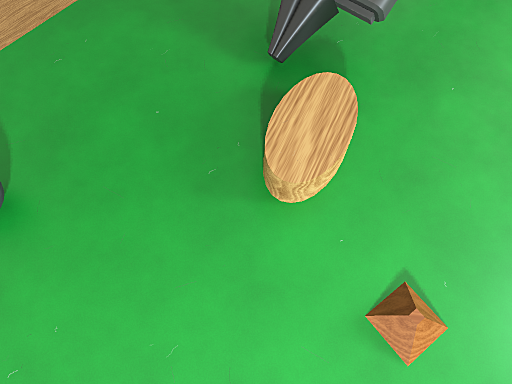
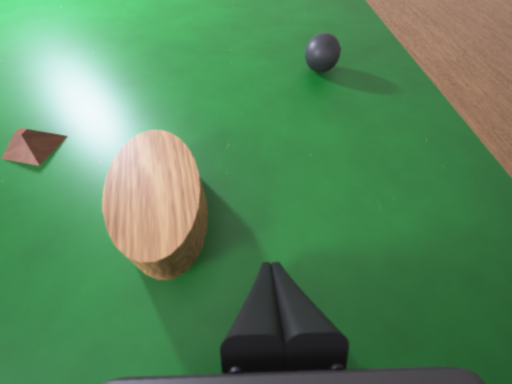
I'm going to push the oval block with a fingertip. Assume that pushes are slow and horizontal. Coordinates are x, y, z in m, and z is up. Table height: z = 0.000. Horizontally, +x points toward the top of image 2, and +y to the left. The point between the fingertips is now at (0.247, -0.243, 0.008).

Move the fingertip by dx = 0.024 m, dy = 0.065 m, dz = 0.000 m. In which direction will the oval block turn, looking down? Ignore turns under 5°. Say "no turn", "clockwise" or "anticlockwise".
clockwise

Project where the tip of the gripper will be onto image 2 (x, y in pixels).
(173, 238)

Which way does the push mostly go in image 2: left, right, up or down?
left

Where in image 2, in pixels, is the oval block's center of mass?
(159, 197)

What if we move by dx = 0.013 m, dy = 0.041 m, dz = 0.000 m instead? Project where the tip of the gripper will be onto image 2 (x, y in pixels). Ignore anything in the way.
(206, 254)
